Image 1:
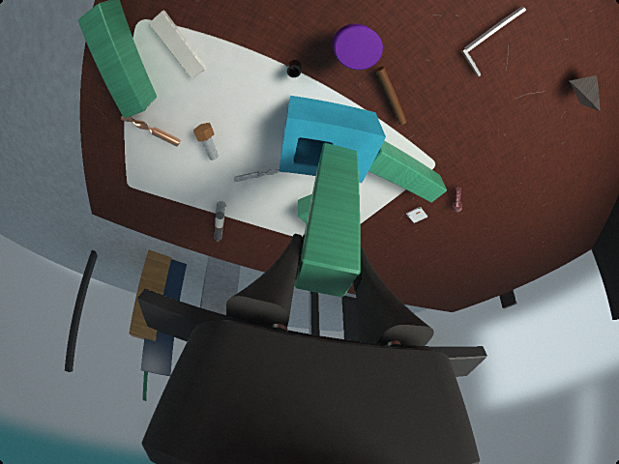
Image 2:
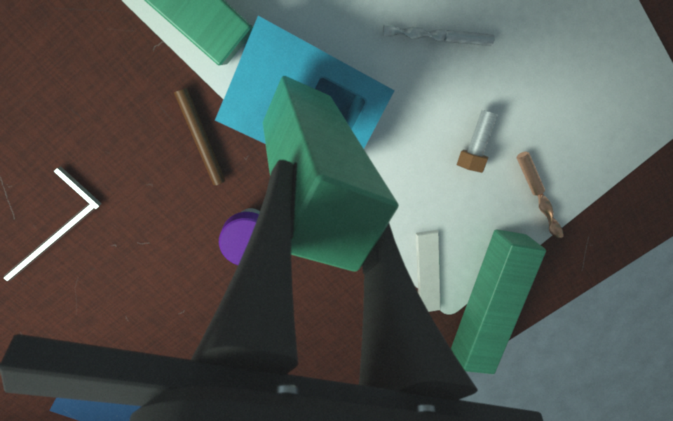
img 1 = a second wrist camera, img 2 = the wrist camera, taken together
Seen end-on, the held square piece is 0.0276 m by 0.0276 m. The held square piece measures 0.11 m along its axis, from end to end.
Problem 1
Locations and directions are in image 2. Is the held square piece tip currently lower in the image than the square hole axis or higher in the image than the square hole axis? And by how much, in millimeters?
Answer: 3.0 mm higher
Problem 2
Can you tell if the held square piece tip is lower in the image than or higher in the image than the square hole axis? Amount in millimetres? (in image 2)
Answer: 3.0 mm higher
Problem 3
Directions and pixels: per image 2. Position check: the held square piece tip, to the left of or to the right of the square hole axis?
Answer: Left
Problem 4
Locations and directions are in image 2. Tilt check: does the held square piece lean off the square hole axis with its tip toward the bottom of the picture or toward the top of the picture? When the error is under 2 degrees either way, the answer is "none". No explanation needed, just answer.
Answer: Up
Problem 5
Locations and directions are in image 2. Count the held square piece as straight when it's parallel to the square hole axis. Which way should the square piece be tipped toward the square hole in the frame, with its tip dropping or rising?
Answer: dropping
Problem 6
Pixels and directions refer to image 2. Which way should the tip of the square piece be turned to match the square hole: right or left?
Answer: Right
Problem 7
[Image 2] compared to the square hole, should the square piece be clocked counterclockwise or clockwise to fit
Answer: clockwise
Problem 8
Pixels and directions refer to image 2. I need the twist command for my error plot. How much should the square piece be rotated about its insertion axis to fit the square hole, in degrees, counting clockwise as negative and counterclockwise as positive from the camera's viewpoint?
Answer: -2°
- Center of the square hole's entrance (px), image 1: (312, 153)
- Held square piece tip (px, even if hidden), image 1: (336, 160)
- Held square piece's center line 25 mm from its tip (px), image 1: (335, 178)
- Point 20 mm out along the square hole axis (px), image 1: (312, 169)
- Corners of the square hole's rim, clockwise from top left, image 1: (298, 138), (332, 143), (324, 167), (293, 163)
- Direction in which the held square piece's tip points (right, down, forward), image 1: [0.13, -0.74, 0.65]
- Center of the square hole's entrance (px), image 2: (332, 112)
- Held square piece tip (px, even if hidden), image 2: (296, 110)
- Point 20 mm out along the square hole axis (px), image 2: (336, 118)
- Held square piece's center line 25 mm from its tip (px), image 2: (303, 127)
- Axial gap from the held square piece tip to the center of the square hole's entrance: 11.6 mm
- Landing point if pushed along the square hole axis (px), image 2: (296, 107)
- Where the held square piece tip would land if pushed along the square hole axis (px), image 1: (335, 151)
